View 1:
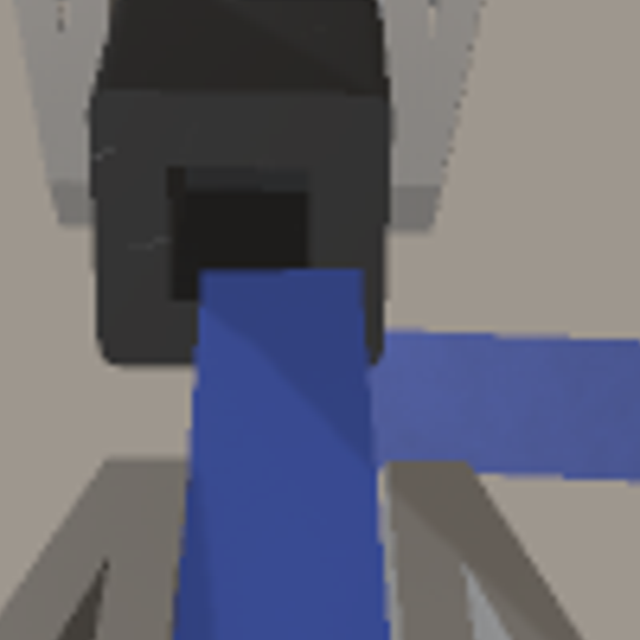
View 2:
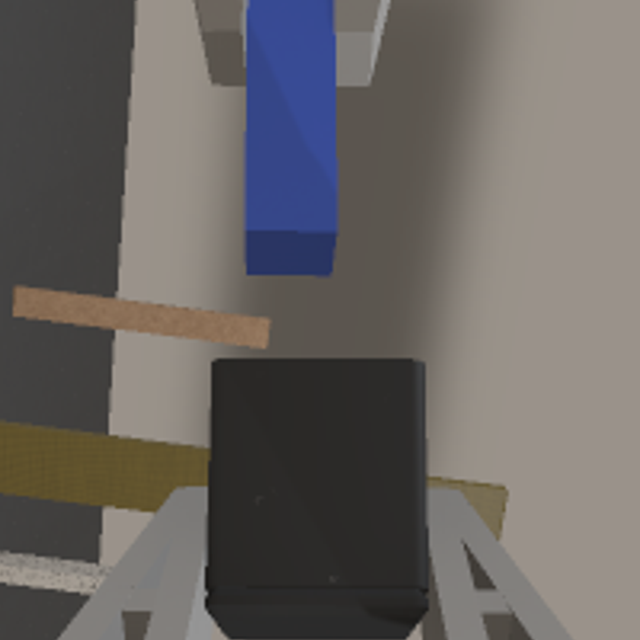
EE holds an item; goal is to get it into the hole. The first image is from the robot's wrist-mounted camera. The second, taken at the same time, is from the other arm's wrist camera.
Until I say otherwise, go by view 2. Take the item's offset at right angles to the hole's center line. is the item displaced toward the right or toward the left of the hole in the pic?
toward the left

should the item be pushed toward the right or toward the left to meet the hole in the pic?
toward the right

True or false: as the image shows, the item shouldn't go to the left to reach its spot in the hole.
True
